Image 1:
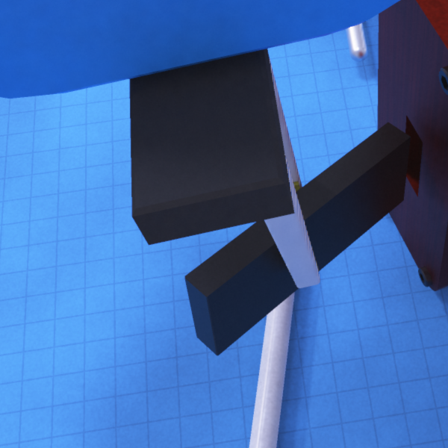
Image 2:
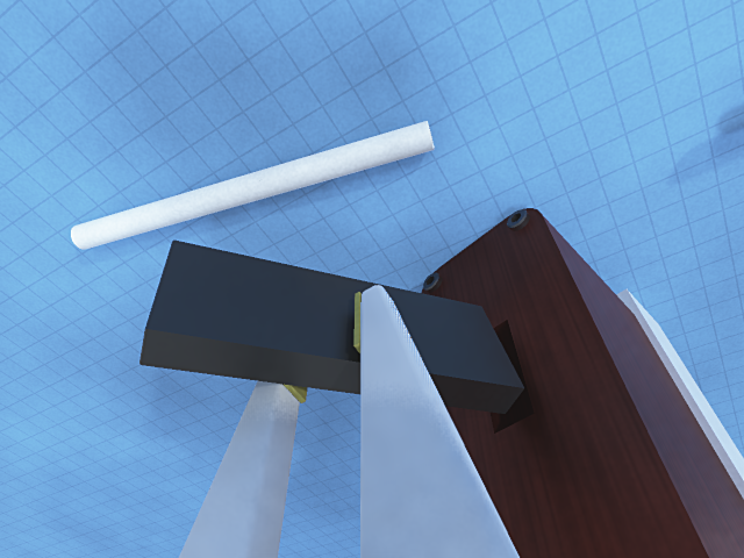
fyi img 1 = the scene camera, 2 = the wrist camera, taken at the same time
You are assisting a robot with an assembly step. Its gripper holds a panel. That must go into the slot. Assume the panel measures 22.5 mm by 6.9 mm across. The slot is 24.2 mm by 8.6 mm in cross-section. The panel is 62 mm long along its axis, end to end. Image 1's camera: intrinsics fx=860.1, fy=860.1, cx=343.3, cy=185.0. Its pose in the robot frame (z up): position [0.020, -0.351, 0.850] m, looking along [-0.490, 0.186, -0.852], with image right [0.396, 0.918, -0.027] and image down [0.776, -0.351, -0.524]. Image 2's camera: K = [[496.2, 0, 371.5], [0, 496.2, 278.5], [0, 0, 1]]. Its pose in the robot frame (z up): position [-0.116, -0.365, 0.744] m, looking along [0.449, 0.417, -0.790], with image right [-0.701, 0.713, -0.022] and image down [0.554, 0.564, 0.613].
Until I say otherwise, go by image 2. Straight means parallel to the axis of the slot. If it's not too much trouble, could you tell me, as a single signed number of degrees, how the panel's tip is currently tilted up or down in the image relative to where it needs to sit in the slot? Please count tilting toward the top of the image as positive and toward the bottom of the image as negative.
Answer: +25°
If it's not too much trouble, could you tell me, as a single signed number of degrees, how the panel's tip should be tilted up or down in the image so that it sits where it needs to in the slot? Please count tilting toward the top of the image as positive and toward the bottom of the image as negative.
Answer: -25°
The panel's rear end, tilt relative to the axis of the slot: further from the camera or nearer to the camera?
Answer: further
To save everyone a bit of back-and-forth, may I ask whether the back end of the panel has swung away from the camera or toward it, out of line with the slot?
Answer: Away
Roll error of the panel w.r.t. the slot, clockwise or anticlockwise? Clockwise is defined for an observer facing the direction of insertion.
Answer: anticlockwise
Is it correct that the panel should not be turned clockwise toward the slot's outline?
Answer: No
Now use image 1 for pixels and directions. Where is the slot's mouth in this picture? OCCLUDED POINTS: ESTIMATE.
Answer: (412, 157)
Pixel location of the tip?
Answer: (396, 162)
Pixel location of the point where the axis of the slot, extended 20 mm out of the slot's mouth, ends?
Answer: (335, 186)
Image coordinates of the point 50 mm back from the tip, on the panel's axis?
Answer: (242, 284)
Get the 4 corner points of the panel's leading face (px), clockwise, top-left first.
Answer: (388, 121), (411, 136), (404, 200), (383, 185)
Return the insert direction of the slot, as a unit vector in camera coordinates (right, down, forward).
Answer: [0.92, -0.35, 0.19]
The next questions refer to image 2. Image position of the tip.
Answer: (493, 356)
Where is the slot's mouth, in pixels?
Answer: (501, 372)
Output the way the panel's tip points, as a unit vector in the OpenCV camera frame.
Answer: [0.92, 0.20, 0.33]
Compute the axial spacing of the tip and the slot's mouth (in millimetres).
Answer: 4 mm
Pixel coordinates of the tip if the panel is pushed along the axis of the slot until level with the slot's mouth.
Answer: (504, 365)
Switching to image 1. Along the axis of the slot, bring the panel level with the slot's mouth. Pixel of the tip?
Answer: (410, 156)
